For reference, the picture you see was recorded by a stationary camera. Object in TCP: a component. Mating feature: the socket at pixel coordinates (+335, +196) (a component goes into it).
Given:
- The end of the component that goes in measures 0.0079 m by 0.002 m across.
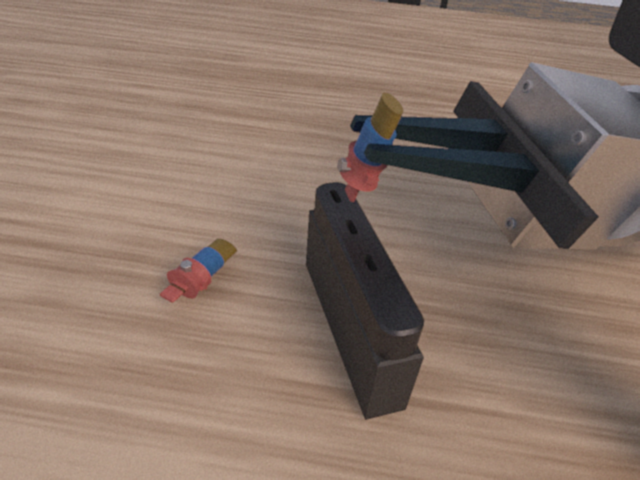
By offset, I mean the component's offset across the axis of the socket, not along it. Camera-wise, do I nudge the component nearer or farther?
farther

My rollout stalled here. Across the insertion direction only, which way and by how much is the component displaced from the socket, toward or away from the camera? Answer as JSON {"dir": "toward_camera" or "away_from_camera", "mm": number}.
{"dir": "toward_camera", "mm": 9.1}

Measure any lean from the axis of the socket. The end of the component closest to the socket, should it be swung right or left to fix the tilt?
It should be swung right.

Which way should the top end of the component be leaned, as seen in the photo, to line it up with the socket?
Left

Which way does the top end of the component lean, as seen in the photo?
Right

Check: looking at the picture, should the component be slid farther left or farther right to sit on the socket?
Farther left

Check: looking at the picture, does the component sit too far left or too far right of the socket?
Too far right

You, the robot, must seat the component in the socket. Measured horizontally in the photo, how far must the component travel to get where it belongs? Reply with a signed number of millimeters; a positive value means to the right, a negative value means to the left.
-5.4 mm
